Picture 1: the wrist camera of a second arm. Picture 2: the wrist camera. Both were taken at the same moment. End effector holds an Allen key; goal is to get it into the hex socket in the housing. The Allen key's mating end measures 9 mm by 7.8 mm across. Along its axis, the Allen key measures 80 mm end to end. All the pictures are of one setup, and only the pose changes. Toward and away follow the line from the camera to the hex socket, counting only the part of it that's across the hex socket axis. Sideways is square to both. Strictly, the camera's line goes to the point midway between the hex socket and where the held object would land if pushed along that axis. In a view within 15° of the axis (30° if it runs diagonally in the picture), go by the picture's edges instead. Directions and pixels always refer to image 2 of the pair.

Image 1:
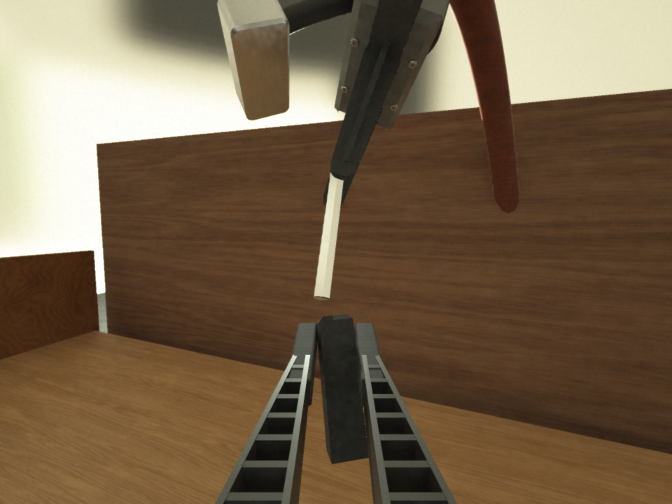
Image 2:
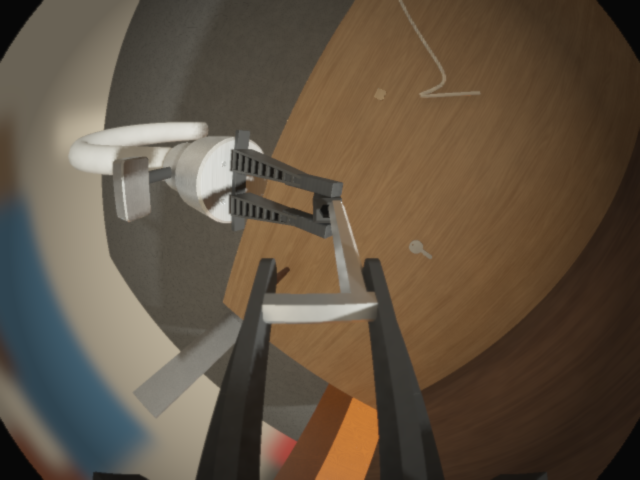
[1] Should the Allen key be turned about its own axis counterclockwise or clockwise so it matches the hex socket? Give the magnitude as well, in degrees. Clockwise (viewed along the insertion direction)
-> counterclockwise, 0.5°
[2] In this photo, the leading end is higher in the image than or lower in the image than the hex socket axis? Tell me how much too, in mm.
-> higher, 4.4 mm
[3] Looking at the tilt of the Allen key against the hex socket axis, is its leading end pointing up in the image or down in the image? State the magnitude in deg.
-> up, 12.5°
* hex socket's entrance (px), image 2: x=326, y=211
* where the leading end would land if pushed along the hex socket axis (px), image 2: x=335, y=204
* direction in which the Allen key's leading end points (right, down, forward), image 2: [-0.02, -0.50, 0.86]

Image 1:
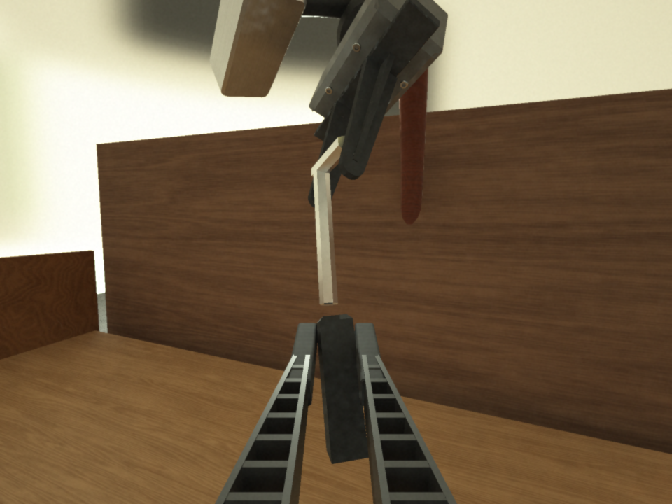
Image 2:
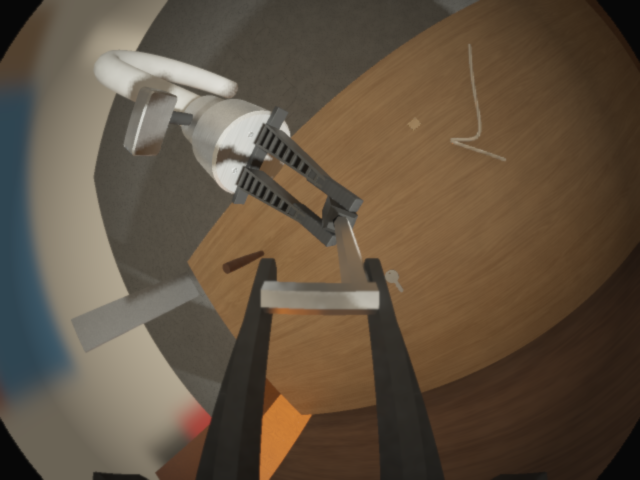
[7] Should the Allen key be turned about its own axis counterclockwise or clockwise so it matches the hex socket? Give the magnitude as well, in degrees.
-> clockwise, 20.5°
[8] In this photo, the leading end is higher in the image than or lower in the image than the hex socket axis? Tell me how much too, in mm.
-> higher, 1.3 mm
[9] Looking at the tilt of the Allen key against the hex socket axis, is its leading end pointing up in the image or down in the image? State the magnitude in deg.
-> up, 2.0°
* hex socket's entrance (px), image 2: x=340, y=222
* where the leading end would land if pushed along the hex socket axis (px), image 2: x=340, y=220
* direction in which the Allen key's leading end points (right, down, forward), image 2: [0.02, -0.35, 0.94]

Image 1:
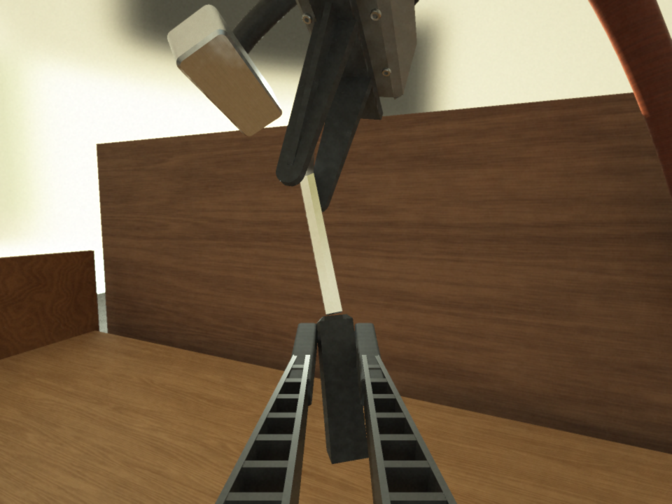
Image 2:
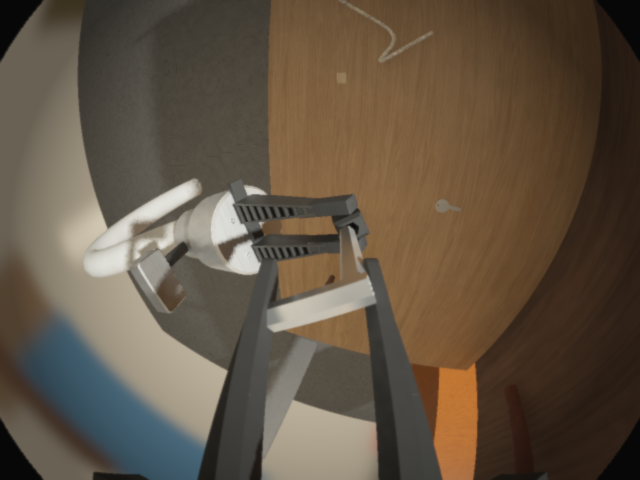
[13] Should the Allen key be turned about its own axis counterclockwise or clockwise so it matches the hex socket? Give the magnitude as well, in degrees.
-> counterclockwise, 3.8°
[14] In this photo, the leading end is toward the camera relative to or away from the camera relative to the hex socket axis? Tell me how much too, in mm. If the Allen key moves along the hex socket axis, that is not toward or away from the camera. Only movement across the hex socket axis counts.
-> away, 0.1 mm
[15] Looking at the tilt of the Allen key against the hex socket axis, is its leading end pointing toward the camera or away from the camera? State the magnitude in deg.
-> away, 6.3°
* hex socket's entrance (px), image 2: x=351, y=229
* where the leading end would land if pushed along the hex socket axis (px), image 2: x=346, y=232
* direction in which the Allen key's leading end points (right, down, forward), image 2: [0.08, -0.24, 0.97]

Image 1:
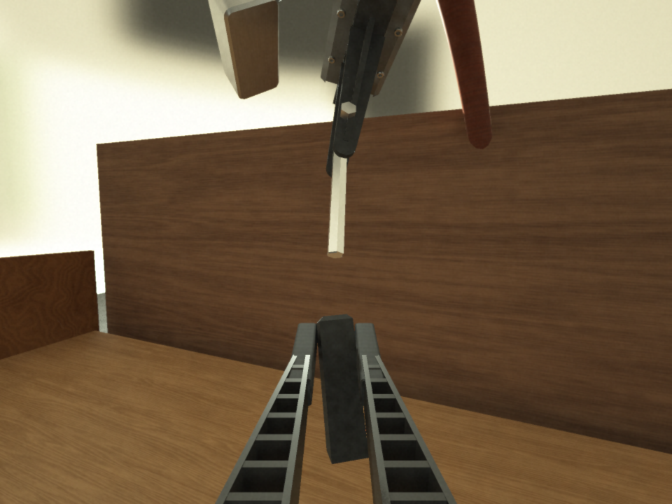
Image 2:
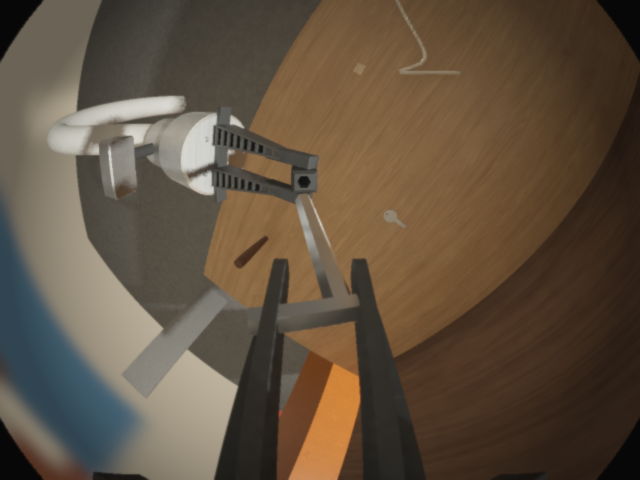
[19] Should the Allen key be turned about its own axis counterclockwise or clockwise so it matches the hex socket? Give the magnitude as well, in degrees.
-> clockwise, 0.8°
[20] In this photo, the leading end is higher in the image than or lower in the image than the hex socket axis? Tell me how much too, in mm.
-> lower, 4.1 mm
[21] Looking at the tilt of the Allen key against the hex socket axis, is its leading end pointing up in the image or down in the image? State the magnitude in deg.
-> up, 9.4°
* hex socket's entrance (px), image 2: x=303, y=182
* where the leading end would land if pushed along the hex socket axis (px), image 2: x=301, y=187
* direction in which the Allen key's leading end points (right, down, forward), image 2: [-0.21, -0.56, 0.80]

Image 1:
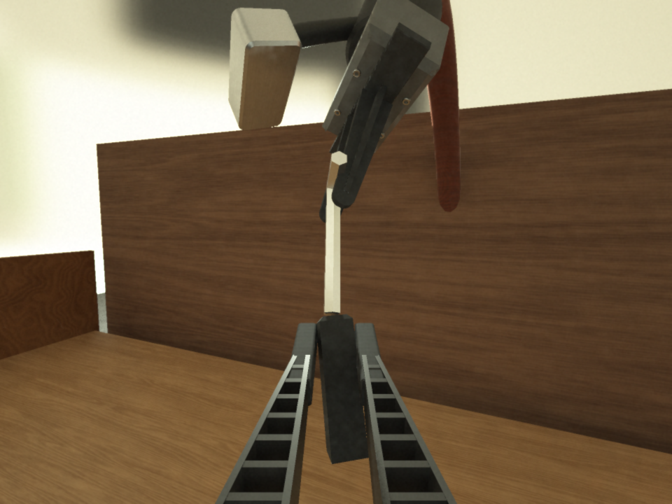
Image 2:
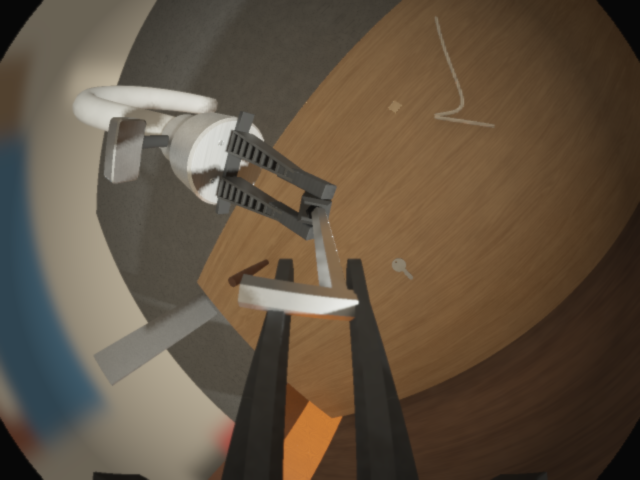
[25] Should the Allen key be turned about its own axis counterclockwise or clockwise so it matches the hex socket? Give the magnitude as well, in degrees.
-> counterclockwise, 1.1°
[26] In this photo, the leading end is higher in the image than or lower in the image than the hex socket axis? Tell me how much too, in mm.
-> lower, 0.6 mm
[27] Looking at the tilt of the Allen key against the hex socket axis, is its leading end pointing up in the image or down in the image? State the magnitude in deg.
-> up, 8.0°
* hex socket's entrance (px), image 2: x=313, y=212
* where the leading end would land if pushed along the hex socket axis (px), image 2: x=319, y=213
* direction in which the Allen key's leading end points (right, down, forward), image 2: [-0.07, -0.44, 0.90]

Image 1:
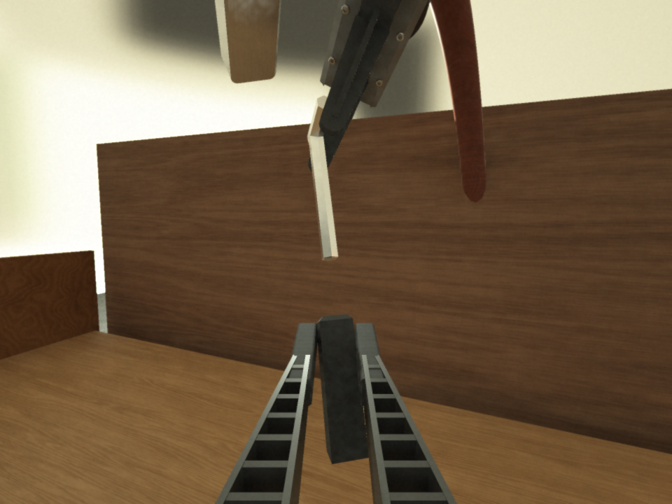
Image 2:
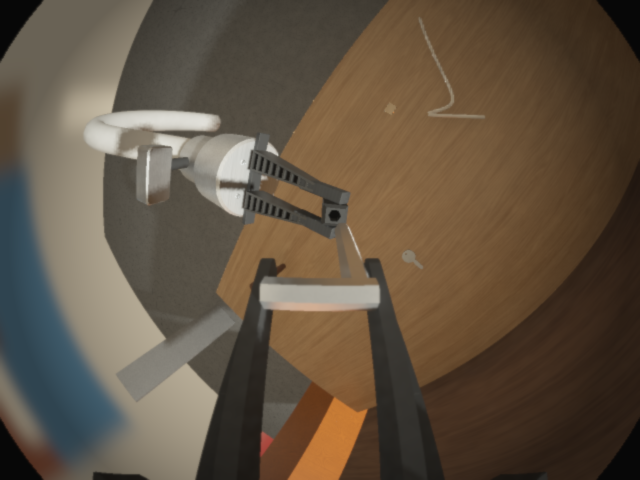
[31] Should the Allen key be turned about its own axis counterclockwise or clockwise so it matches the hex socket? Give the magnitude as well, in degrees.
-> clockwise, 5.4°
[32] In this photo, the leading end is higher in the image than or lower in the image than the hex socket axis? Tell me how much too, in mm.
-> lower, 2.2 mm
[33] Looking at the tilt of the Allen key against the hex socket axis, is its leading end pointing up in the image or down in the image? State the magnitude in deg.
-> down, 1.2°
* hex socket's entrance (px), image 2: x=334, y=215
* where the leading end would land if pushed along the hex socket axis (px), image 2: x=338, y=218
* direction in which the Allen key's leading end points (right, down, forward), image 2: [0.03, -0.28, 0.96]
